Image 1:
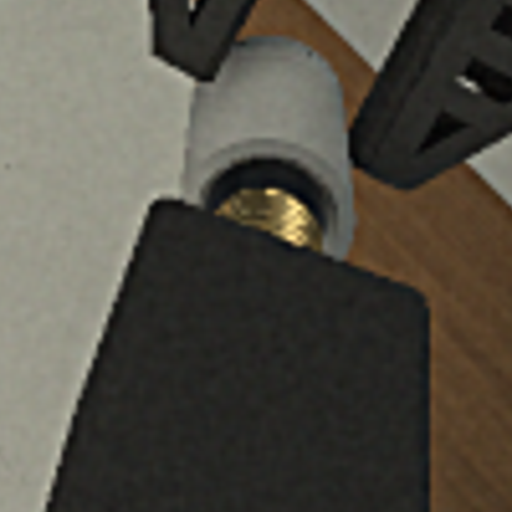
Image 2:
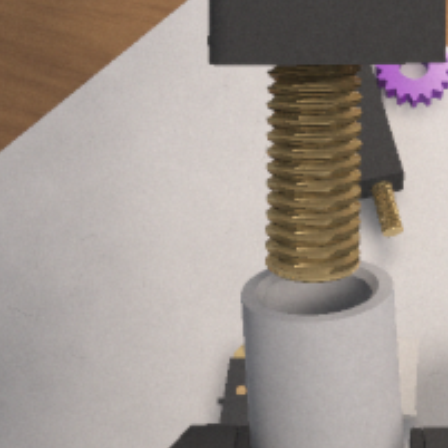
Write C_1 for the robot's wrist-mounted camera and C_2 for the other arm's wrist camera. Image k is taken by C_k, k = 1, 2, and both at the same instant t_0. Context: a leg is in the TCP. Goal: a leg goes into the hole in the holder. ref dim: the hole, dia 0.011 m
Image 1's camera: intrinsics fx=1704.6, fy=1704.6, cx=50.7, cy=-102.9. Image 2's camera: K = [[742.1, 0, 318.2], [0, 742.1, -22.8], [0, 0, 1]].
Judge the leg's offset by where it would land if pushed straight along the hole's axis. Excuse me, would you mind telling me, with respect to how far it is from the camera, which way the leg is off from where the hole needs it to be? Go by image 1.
Too far from the camera

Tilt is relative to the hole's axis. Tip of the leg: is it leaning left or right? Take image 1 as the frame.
Right.

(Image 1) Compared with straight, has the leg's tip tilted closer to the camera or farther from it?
Farther from the camera.

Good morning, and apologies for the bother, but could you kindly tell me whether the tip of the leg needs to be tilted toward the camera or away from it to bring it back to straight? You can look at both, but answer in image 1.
Toward
